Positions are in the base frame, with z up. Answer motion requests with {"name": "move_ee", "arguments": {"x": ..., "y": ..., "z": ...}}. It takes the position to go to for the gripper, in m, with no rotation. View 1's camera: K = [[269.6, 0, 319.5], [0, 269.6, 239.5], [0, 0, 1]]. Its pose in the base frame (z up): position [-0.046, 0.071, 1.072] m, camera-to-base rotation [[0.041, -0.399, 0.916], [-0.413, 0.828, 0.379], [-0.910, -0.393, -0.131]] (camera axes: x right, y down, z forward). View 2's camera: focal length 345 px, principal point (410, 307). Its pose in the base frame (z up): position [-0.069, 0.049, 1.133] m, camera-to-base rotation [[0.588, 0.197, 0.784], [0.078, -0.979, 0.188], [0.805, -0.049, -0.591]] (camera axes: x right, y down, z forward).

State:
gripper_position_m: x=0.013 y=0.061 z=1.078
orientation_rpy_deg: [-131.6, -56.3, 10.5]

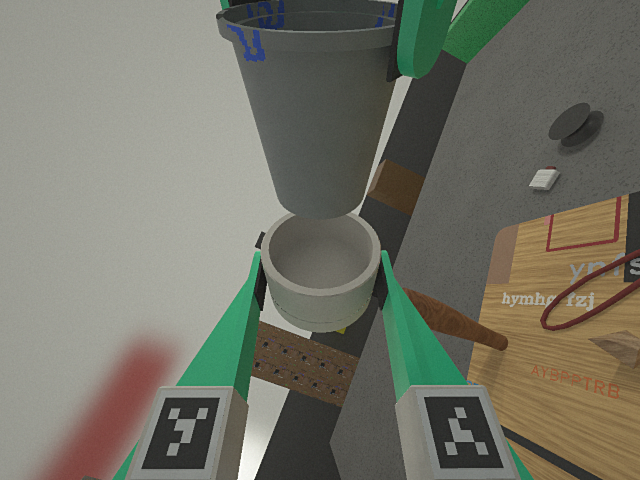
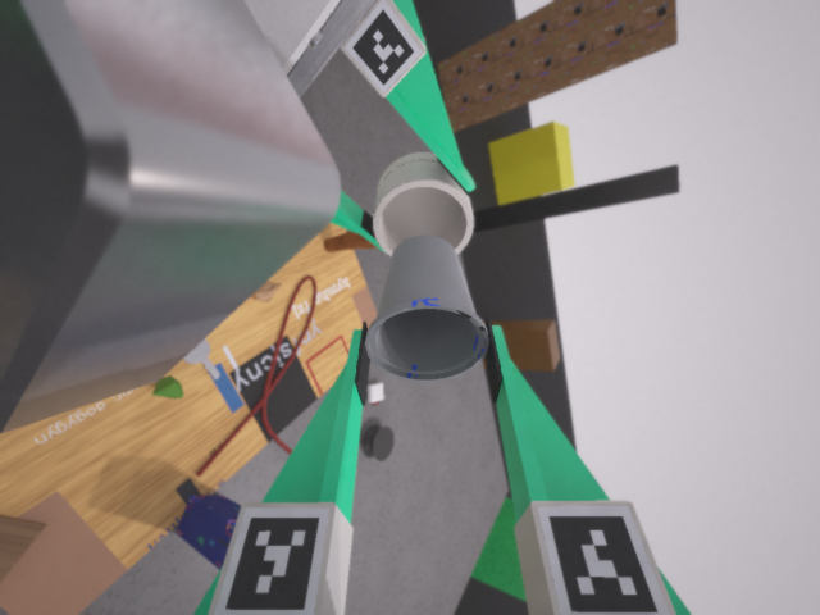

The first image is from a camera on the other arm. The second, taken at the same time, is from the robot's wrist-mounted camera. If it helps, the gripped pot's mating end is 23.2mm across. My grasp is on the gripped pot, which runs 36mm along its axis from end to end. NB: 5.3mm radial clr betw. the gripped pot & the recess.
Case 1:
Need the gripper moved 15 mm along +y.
{"name": "move_ee", "arguments": {"x": 0.013, "y": 0.076, "z": 1.078}}

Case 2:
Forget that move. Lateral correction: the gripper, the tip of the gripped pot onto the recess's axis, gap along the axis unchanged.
{"name": "move_ee", "arguments": {"x": 0.013, "y": 0.061, "z": 1.078}}
